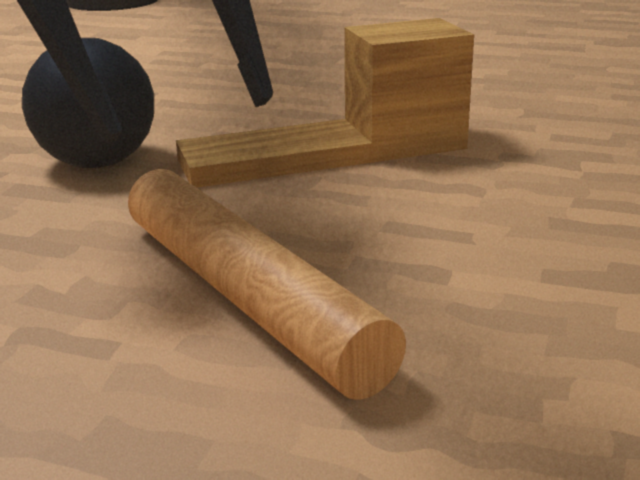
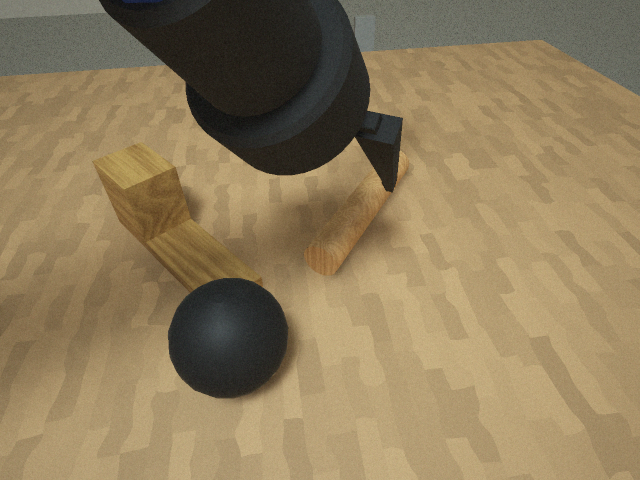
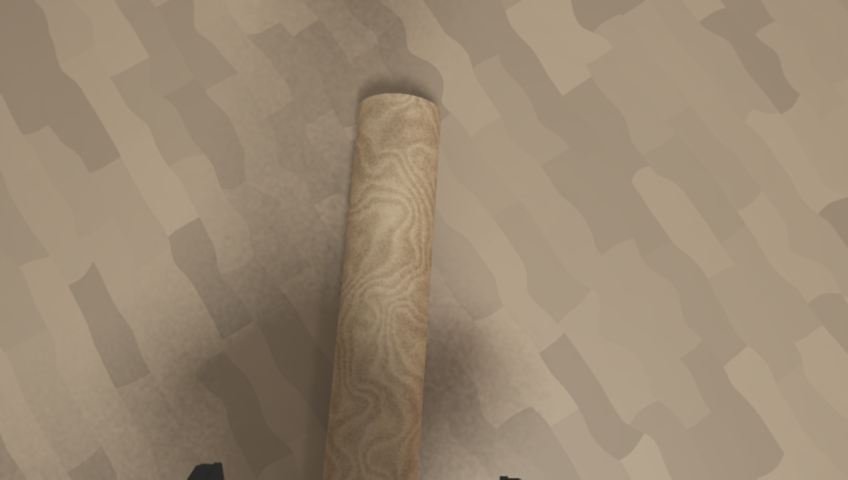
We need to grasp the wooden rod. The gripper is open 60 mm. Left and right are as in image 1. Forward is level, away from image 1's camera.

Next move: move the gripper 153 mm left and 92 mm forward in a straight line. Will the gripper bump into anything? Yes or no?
No
